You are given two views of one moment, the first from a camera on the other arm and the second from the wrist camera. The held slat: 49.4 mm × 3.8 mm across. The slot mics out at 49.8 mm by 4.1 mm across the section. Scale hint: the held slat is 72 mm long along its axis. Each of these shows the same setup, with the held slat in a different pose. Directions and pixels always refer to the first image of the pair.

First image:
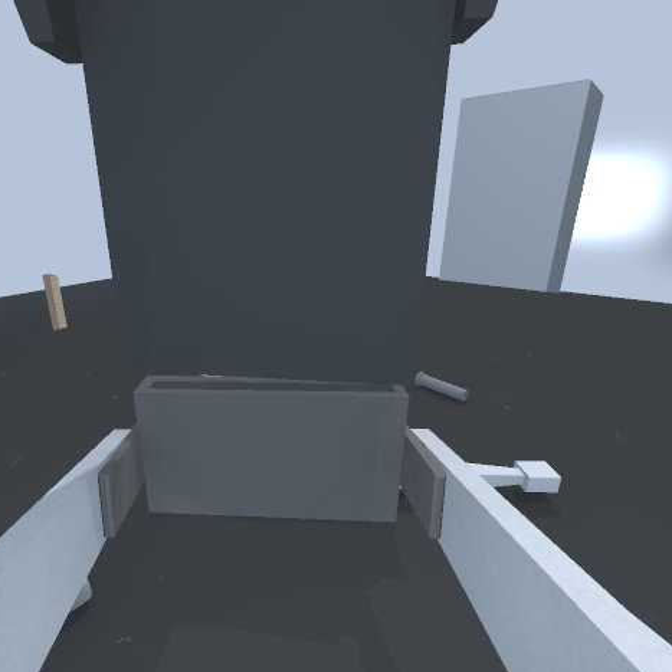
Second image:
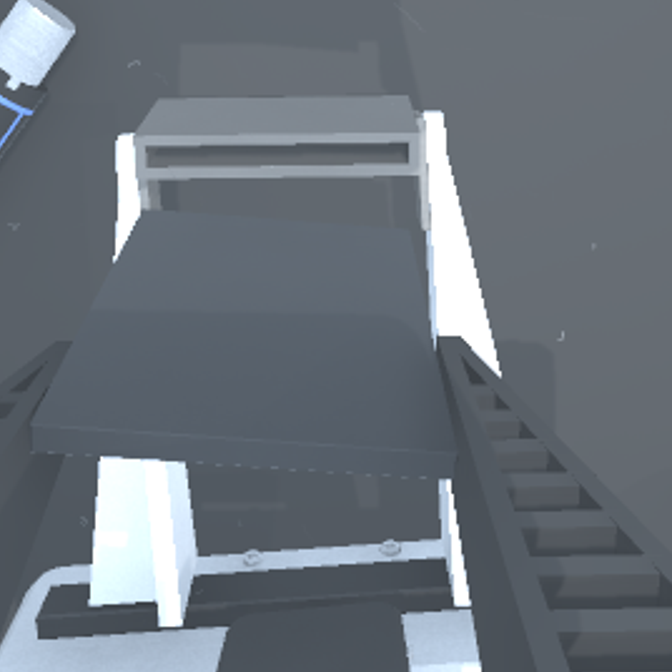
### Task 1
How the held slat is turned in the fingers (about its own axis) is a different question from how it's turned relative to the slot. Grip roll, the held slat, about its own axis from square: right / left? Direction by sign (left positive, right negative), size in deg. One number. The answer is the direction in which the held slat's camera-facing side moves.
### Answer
6
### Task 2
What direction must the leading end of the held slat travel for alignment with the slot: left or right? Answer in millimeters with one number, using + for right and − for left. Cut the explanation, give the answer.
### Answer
1
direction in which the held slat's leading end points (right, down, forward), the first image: [0.02, 0.94, 0.33]

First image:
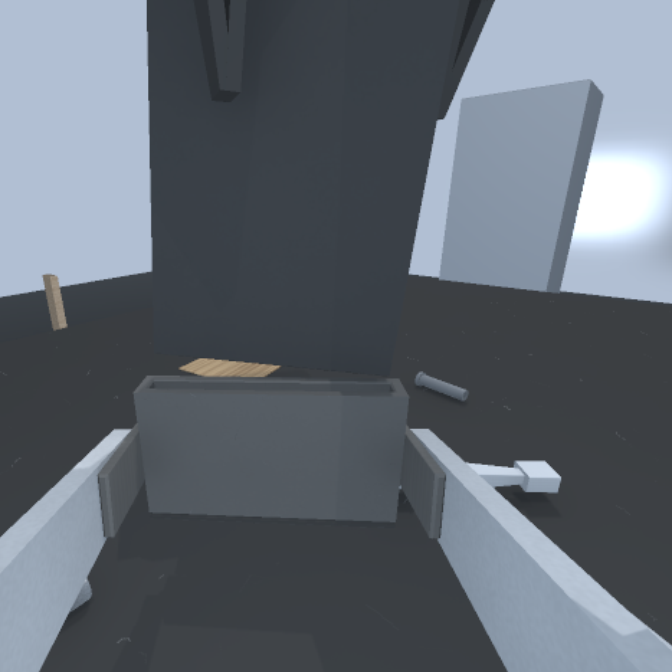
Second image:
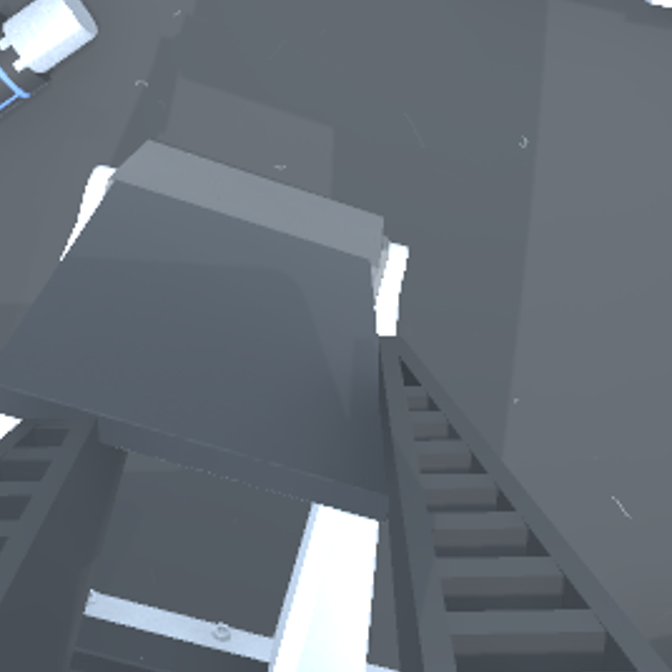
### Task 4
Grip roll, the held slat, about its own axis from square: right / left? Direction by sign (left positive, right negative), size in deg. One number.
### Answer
20
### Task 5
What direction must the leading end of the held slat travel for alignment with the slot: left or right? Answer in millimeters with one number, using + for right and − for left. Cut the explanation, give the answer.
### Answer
0
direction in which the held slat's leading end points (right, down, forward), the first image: [-0.07, 0.94, 0.34]

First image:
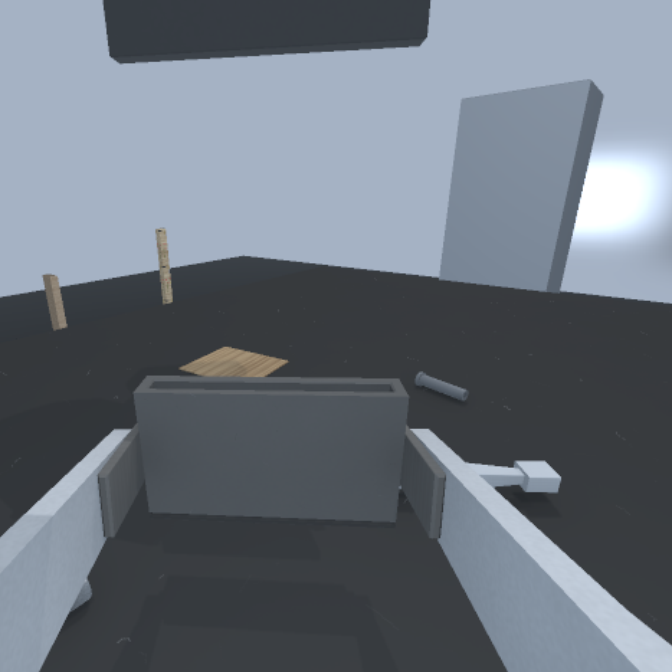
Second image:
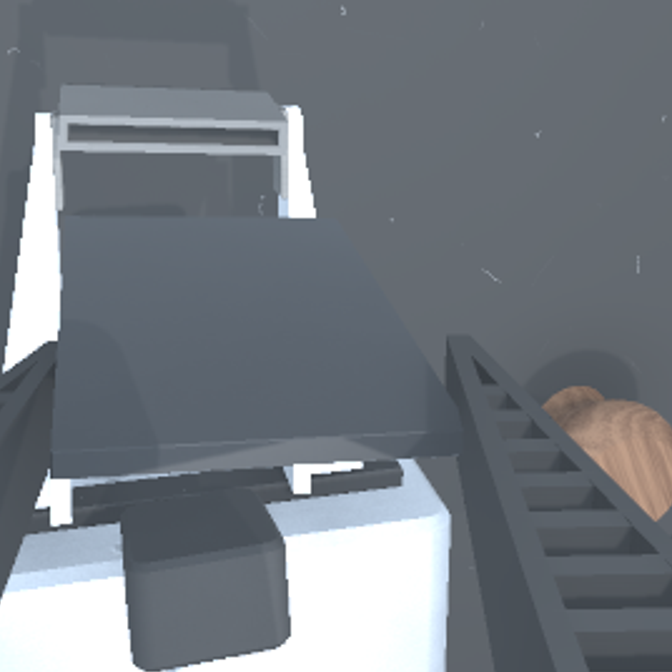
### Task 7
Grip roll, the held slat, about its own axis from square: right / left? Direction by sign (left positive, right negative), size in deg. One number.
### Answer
6
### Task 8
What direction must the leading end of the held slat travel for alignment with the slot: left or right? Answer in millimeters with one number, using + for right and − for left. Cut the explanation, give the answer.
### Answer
0
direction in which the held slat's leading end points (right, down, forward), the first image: [0.03, 0.94, 0.33]

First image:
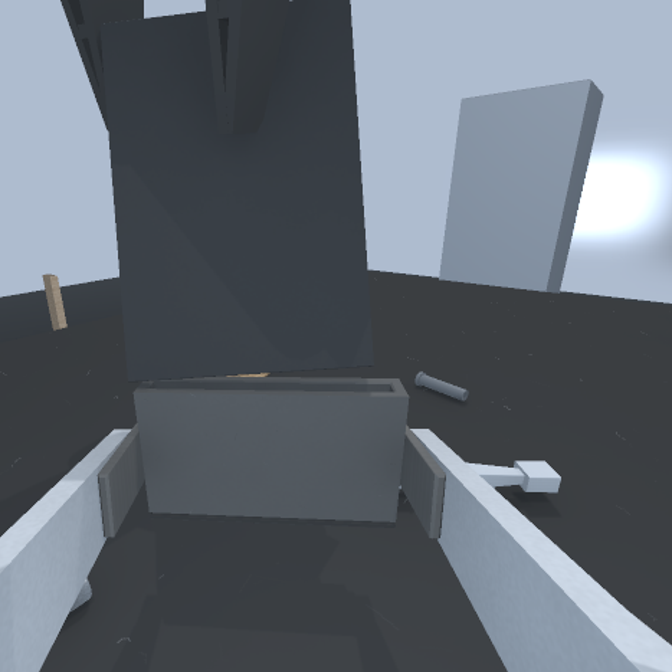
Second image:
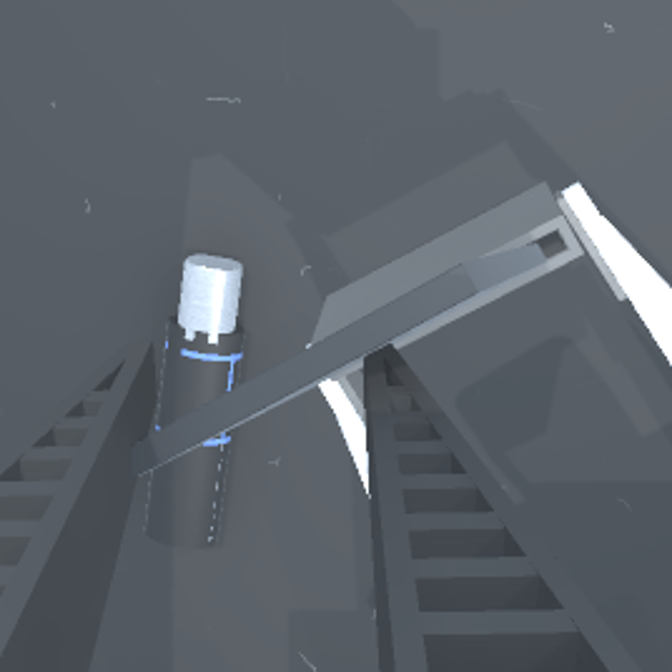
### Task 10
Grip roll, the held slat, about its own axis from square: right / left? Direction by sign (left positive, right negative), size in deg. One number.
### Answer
-28
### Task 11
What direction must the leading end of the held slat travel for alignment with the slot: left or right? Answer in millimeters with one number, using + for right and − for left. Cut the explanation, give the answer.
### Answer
4
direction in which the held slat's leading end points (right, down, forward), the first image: [0.07, 1.00, 0.02]

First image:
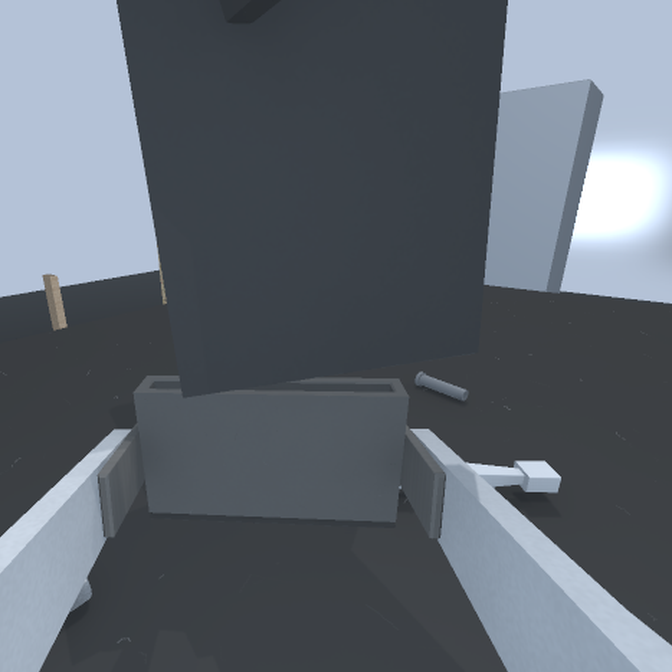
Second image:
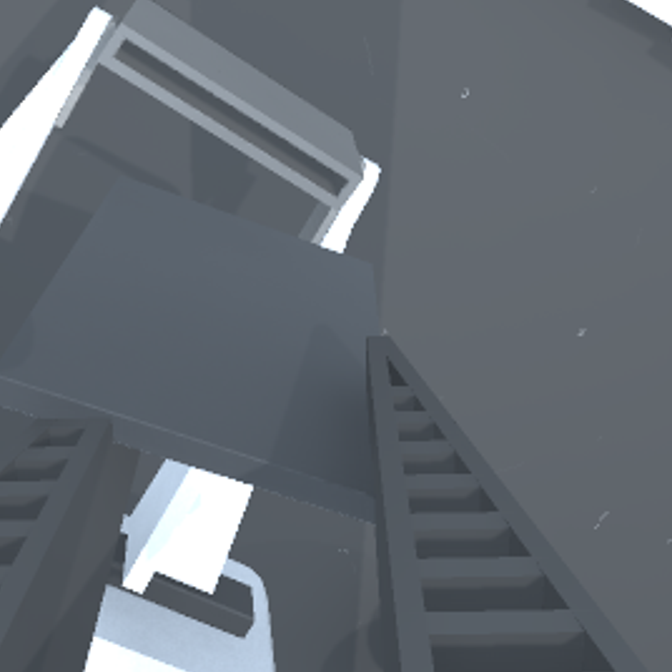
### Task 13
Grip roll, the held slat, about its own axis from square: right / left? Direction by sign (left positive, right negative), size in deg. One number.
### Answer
22
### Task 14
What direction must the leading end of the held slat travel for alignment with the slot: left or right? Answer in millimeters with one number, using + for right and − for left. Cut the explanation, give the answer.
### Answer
-12
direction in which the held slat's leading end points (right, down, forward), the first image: [0.09, 0.94, 0.33]
